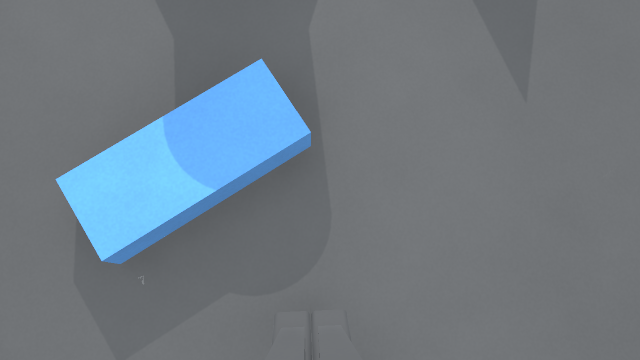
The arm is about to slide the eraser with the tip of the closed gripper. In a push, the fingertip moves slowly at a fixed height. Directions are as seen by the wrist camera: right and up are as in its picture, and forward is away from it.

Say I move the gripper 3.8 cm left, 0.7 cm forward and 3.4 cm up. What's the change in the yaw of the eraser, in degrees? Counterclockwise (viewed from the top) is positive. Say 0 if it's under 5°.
-31

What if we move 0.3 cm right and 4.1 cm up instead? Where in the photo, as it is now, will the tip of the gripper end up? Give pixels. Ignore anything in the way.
(325, 149)

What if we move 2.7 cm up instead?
(310, 210)
